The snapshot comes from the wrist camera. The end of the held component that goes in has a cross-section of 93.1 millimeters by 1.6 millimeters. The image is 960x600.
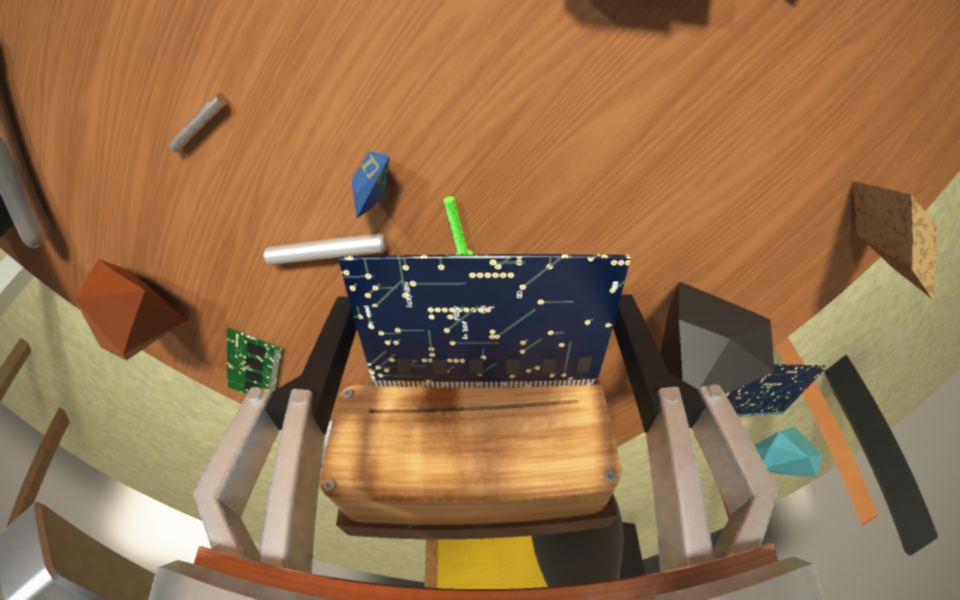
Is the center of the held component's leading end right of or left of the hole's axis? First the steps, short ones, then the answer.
Leading end at (485, 386), hole at (472, 407)
Gap along the axis ≈ 15.4 mm
Pushed straight in, it lands at (487, 406)
Its miss has a component of 14.8 px right
Scale that way ≈ 2.27 px/mm
Offset = 14.8 / 2.27 = 6.5 mm
Answer: right
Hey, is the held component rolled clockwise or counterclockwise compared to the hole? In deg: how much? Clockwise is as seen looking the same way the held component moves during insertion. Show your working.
Across its leading end, its midline runs from (379, 384) to (590, 383)
Matched to the hole, that would run from (379, 386) to (590, 381)
So it's rolled about 1° clockwise
Answer: 1 degree clockwise
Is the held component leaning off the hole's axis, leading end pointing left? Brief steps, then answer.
Leading end at (485, 386)
50 mm back along its center line: (484, 291)
If it were straight, that would be at (476, 295)
The difference has a component of 8.7 px right
At about 3.07 px/mm, that's 8.7 / 3.07 = 2.8 mm
Its rear end leans asin(2.8 / 50) = 3° that way, so its leading end points left
Answer: yes
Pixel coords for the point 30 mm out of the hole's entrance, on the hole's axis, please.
(466, 365)
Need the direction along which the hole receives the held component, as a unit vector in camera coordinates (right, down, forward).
[0.06, 0.76, 0.65]
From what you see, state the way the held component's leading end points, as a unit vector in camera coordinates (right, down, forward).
[0.01, 0.78, 0.62]
